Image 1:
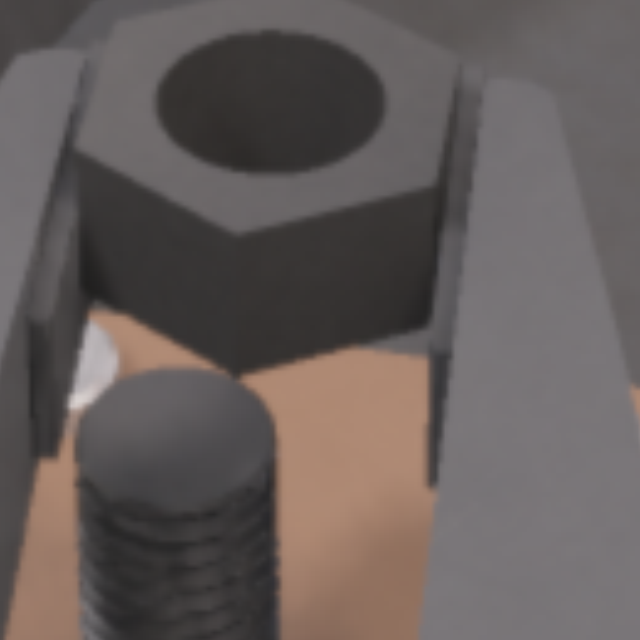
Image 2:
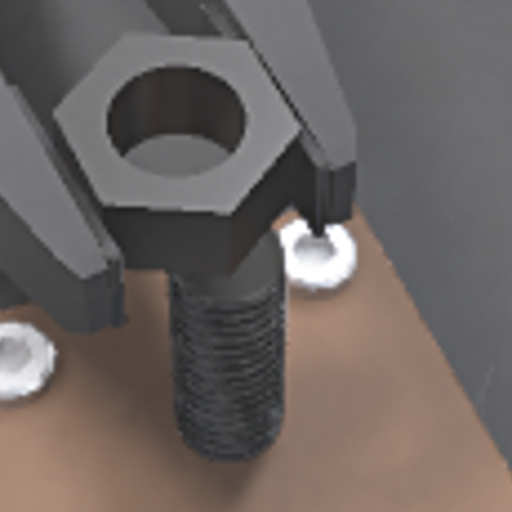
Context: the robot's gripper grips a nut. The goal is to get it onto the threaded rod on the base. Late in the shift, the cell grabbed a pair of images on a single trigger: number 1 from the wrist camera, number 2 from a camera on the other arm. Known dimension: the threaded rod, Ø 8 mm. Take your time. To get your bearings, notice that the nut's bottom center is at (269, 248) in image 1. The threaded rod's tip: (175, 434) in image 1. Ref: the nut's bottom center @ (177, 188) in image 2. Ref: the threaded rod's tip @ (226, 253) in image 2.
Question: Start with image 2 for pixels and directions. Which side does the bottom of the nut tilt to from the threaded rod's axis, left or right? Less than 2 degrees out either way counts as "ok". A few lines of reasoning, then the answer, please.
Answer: Bottom at (177, 188)
10 mm back along its center line: (175, 86)
If it were straight, that would be at (173, 80)
The difference has a component of 2.8 px right
At about 17.2 px/mm, that's 2.8 / 17.2 = 0.2 mm
Its tail end leans asin(0.2 / 10) = 1° that way, so its bottom points left
Final answer: ok

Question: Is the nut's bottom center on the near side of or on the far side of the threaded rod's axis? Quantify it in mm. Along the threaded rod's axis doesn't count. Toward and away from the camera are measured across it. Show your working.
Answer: Image 2: bottom at (177, 188), threaded rod at (226, 253)
Image 1: bottom at (269, 248), threaded rod at (175, 434)
Let g be the gap along the axis, d the offset away from image 2's camera, and s the offset to the right in image 2
s ≈ -3.0 mm
In image 2 it looks 4.0 mm out along the axis: 0.6 g + 0.8 d + 0.01 s = 4.0
In image 1 it looks 6.5 mm out along the axis: 0.7 g - 0.58 d + 0.41 s = 6.5
Solving: g = 9.4 mm, d = -2.0 mm
Final answer: near side, 2.0 mm
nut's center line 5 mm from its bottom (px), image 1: (270, 140)
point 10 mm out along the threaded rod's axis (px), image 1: (171, 236)
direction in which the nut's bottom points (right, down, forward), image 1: [-0.02, 0.87, 0.50]
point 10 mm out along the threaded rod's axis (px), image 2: (225, 155)
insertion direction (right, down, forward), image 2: [0.02, 0.66, 0.75]
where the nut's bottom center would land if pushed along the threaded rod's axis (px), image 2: (181, 280)
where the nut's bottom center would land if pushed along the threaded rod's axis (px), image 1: (270, 432)
